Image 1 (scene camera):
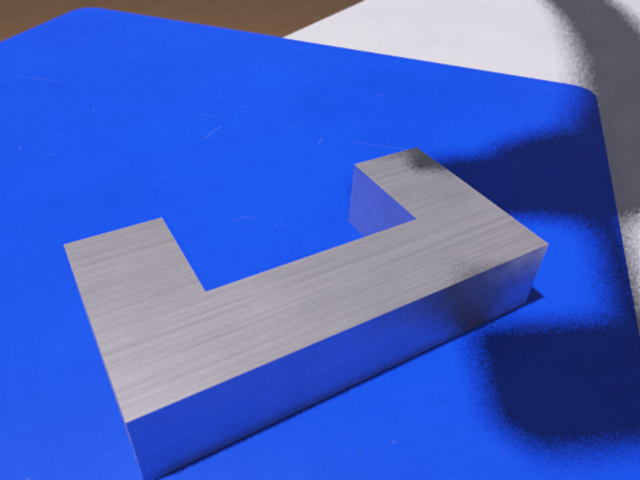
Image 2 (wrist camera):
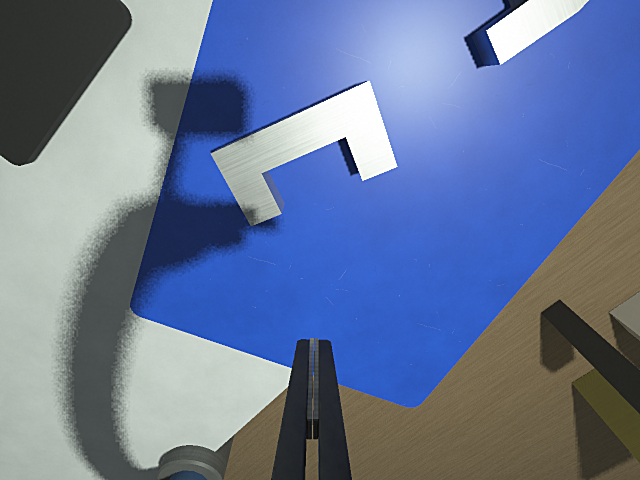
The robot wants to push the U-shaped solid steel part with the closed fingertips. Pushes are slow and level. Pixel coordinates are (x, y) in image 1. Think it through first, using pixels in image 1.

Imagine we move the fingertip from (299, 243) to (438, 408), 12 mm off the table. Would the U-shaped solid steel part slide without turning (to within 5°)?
Center of mass: (322, 289)
Looking along the push, its line passes 5 mm left of the center of mass.
Pushing on the left turns it clockwise.
Answer: No.
